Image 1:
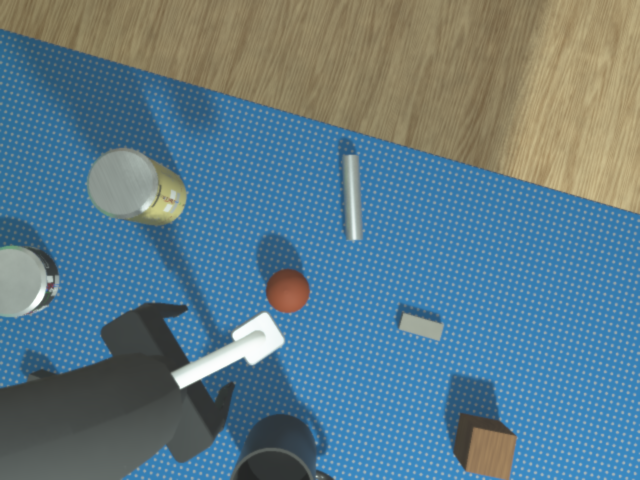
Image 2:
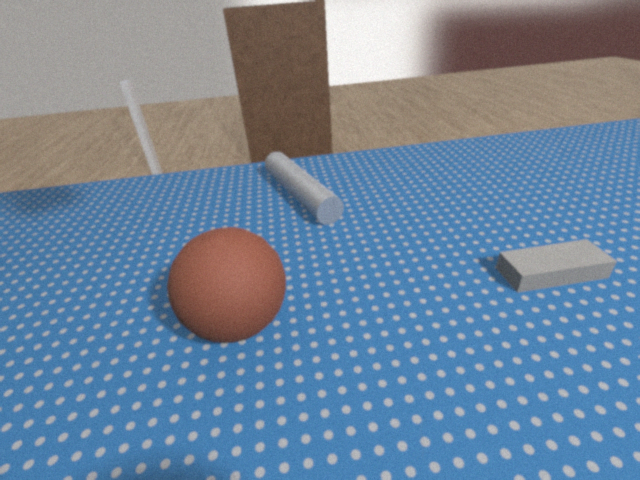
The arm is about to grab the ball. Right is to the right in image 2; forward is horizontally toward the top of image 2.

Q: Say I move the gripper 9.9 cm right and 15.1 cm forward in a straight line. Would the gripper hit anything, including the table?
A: No.
